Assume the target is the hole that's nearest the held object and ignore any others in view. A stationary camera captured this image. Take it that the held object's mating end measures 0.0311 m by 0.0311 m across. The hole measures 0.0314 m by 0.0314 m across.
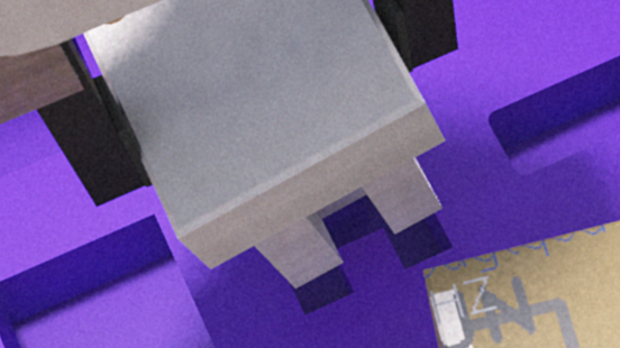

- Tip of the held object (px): (337, 184)
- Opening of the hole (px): (346, 216)
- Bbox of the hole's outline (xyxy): [249, 123, 445, 313]
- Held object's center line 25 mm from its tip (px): (296, 129)
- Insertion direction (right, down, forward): [0.02, 0.40, 0.91]
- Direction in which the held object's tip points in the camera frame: [0.17, 0.32, 0.93]
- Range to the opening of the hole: 29.8 cm
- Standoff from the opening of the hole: 11 mm
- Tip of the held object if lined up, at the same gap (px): (339, 190)
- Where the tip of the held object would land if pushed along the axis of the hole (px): (344, 210)
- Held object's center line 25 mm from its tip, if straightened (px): (317, 118)
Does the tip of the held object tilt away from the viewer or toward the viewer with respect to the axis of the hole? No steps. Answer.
Away
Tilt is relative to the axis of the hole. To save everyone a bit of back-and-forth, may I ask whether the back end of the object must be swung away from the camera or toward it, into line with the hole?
Away
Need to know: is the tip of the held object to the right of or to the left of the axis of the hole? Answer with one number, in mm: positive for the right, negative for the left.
0
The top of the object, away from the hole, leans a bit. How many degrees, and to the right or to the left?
10° to the left
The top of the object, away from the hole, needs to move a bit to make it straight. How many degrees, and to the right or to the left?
10° to the right
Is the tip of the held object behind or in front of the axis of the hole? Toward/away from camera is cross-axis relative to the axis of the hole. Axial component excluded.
Behind
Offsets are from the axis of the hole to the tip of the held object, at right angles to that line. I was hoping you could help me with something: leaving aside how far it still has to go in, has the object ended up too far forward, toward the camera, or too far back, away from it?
back
